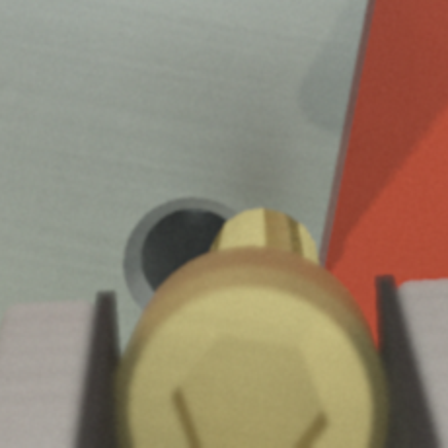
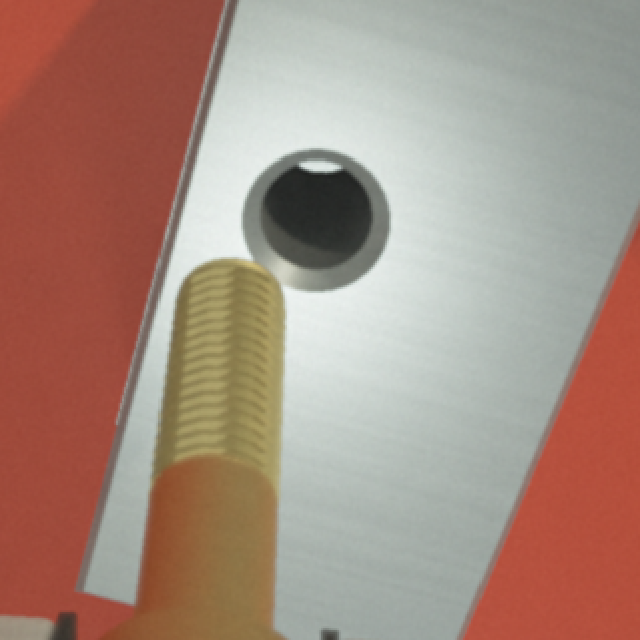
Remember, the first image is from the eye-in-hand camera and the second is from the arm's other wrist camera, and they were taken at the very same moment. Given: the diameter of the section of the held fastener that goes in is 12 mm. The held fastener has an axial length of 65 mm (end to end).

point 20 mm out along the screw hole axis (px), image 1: (188, 333)

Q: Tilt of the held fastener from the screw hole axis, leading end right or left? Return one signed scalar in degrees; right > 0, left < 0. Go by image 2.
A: -2.5

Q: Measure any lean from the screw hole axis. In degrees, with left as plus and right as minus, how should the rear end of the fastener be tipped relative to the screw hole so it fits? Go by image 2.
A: +2.5°
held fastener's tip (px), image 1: (263, 261)
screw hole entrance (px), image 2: (315, 222)
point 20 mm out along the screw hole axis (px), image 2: (310, 291)
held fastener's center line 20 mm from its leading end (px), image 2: (220, 420)

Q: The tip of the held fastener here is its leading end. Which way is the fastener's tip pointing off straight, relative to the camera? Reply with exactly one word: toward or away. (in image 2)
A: toward
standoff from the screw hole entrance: 12.6 mm

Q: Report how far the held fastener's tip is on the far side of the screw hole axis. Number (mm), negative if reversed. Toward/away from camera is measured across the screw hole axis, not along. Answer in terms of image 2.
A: 5.3

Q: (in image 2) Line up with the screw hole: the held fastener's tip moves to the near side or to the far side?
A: near side
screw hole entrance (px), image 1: (192, 264)
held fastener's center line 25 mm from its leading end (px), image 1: (259, 302)

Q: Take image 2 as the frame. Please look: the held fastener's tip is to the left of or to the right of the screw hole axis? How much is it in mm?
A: 7.9 mm left

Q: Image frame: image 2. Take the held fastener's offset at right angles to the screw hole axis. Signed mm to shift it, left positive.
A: -7.9 mm
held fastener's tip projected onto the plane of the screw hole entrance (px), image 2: (239, 258)
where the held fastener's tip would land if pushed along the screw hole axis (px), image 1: (261, 223)
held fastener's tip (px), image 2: (230, 301)

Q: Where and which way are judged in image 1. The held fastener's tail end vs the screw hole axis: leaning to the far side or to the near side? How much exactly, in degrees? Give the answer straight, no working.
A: 11.8 degrees to the near side

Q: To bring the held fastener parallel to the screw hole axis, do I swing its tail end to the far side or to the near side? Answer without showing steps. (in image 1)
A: far side
